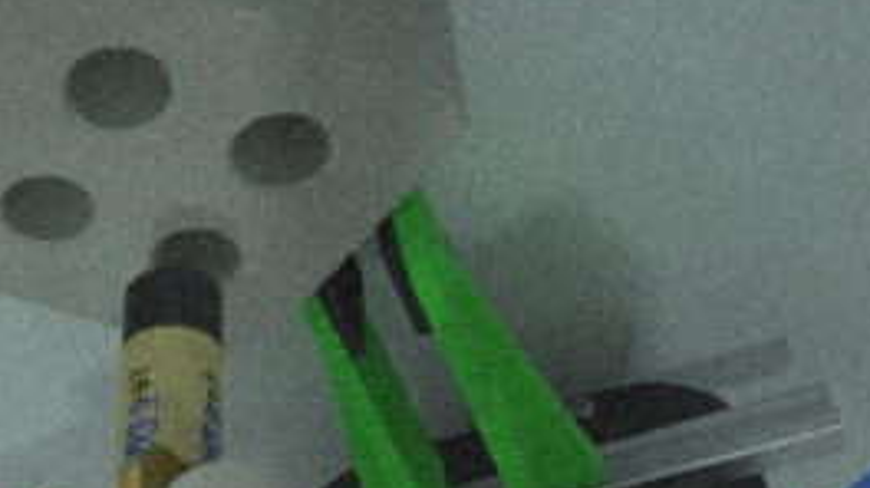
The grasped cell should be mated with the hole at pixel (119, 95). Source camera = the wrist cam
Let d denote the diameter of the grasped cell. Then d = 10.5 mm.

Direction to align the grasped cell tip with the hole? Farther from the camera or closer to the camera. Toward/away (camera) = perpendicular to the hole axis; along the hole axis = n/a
Closer

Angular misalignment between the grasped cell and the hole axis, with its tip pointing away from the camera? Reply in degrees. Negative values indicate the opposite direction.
-2

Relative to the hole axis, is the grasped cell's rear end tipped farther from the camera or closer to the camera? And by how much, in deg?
Farther, 2°

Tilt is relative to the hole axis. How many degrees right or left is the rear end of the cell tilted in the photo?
2° left.

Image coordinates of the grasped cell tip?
(173, 294)

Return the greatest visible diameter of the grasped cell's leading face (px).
94 px

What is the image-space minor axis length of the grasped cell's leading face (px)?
59 px

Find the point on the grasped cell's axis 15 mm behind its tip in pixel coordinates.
(170, 414)

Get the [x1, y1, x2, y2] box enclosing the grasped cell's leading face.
[126, 264, 220, 323]

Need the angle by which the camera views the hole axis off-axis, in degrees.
42°

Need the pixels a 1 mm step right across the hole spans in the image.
9.1

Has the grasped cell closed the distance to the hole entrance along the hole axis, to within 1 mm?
No

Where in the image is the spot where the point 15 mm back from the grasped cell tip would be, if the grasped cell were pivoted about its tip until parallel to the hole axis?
(175, 411)

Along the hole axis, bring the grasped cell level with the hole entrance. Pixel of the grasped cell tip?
(172, 146)
